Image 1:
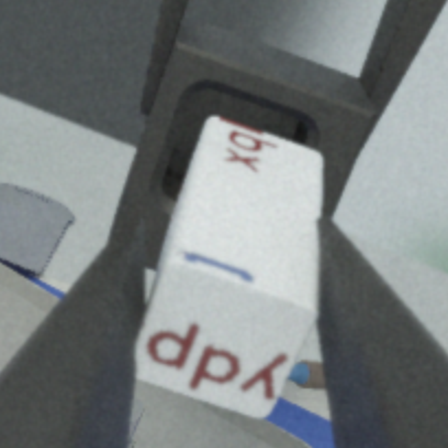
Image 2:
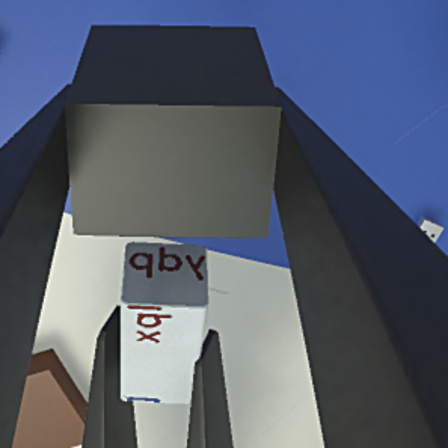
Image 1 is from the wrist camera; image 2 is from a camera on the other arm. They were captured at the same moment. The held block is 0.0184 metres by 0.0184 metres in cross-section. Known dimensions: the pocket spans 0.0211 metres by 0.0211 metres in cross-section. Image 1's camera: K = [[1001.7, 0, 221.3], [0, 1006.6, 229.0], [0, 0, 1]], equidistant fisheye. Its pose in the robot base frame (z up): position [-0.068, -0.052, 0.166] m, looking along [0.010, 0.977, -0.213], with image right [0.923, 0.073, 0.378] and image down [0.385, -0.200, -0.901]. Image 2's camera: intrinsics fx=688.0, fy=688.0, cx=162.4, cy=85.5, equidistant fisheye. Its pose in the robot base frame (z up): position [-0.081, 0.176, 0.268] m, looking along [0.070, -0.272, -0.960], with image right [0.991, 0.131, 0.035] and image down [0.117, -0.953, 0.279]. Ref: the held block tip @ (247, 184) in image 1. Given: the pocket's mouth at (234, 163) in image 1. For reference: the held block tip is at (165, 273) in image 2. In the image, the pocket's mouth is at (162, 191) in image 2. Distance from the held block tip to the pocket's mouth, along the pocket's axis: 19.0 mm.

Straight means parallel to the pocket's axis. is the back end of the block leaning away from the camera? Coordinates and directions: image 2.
yes
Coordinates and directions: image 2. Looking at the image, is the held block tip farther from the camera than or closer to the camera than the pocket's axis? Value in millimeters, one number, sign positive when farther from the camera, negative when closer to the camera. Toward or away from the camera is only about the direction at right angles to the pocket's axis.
-3.2
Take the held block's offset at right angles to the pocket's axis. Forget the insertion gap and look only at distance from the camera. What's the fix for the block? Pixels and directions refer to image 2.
Move it away from the camera.
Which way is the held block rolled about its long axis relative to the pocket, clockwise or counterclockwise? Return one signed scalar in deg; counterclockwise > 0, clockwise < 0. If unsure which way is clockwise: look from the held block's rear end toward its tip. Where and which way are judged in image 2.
0
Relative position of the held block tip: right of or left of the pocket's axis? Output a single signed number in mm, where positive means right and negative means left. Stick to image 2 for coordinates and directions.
0.9
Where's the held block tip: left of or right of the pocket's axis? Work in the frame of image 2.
Right
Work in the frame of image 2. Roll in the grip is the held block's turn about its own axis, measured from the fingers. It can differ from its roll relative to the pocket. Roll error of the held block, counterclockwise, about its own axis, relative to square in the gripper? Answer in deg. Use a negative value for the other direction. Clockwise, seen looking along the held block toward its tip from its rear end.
-19
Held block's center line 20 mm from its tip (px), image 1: (235, 252)
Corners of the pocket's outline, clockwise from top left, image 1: (196, 86), (313, 127), (270, 236), (156, 198)
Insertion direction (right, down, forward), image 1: [0.01, -0.37, 0.93]
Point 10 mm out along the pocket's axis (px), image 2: (162, 231)
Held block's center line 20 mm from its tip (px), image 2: (161, 327)
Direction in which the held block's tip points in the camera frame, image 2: [0.05, -0.83, -0.55]
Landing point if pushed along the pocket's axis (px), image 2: (166, 200)
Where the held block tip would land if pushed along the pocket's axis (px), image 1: (245, 148)
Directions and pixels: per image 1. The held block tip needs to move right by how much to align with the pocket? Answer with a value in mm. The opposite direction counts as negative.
-2.0
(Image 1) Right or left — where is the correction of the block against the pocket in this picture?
Left
